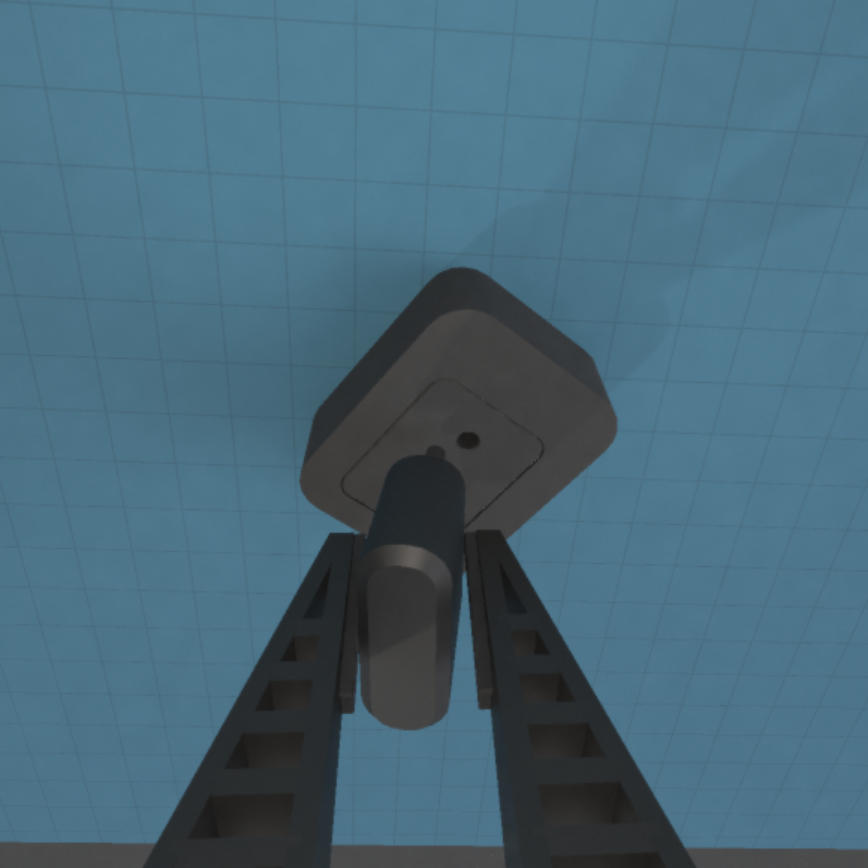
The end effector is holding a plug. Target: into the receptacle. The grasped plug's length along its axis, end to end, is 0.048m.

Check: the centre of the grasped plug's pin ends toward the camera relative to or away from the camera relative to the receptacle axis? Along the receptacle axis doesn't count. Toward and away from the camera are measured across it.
away
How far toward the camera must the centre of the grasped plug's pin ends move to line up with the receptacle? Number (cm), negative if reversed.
0.2
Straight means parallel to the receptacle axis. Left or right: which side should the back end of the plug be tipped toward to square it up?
Right
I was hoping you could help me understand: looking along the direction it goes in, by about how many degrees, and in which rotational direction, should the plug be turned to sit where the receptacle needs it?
39° clockwise
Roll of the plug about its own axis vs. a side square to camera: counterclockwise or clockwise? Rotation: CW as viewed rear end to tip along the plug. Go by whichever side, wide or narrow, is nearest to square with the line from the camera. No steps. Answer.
counterclockwise
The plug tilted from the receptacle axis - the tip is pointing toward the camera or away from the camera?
away
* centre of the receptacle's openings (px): (441, 467)
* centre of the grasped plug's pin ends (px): (435, 488)
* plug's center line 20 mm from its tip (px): (424, 545)
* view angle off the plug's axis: 35°
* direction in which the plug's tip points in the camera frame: [0.10, -0.40, 0.91]
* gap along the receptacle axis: 0.6 cm
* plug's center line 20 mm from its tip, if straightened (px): (436, 552)
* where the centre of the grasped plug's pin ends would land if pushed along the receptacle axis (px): (435, 473)
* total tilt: 9°
